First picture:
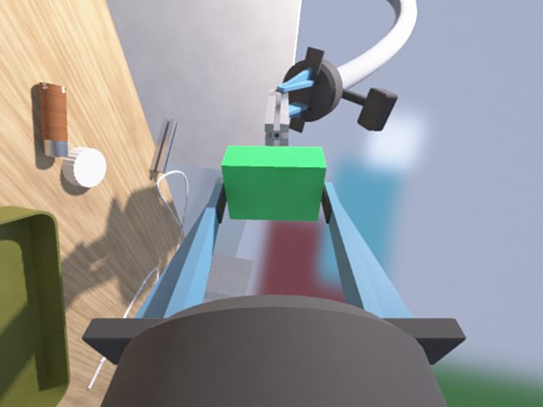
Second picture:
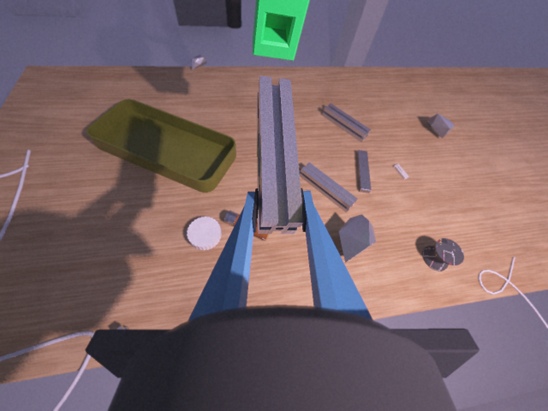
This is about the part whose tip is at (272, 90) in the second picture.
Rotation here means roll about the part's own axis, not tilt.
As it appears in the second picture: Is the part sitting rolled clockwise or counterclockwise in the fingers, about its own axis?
clockwise
